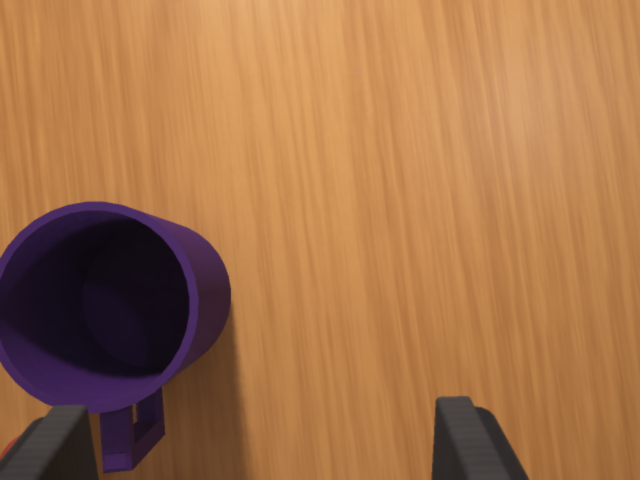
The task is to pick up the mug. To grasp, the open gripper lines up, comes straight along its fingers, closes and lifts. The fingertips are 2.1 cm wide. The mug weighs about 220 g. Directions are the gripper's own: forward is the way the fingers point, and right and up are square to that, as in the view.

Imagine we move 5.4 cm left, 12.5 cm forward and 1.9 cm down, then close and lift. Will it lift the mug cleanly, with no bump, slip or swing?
Yes.

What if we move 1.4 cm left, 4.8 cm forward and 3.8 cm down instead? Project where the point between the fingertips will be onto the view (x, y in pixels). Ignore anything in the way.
(235, 455)

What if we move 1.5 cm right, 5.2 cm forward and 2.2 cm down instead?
(334, 397)

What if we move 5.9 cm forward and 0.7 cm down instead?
(282, 341)

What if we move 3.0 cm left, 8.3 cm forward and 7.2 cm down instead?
(212, 467)

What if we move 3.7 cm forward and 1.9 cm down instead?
(279, 420)
